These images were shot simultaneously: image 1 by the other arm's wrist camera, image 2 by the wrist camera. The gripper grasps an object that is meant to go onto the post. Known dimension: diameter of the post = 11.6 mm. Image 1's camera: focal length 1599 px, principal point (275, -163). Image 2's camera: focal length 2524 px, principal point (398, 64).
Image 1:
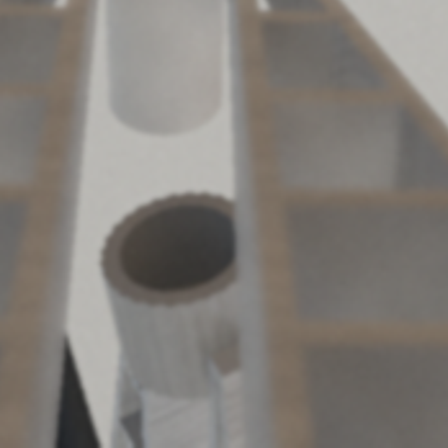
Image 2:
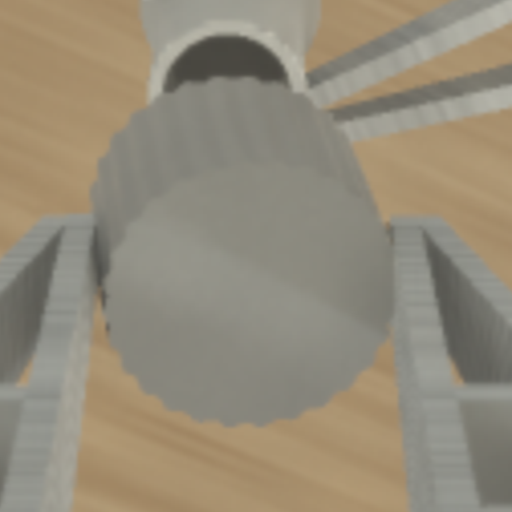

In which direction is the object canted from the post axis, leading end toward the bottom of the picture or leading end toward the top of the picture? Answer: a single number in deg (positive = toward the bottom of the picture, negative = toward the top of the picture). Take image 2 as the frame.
-7

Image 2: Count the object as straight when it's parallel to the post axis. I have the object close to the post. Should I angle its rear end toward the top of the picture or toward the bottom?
Top

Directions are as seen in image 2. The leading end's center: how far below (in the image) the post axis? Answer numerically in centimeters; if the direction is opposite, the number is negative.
0.2

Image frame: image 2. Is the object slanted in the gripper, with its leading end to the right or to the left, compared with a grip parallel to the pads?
left

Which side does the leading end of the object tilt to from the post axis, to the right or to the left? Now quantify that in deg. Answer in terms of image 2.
left, 7°

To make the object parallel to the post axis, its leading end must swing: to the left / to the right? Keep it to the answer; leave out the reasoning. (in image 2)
right
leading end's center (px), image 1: (180, 246)
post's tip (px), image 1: (165, 98)
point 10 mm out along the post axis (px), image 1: (165, 171)
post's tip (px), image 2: (227, 97)
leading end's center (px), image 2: (227, 203)
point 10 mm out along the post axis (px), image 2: (226, 132)
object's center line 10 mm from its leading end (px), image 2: (245, 268)
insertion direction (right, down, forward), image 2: [-0.06, -0.24, 0.97]
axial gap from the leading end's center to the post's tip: 2.2 cm
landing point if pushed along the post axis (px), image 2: (230, 118)
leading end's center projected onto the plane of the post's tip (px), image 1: (180, 95)

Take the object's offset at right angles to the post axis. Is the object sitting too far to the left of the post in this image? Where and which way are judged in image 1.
No

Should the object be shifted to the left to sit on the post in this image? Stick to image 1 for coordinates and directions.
Yes
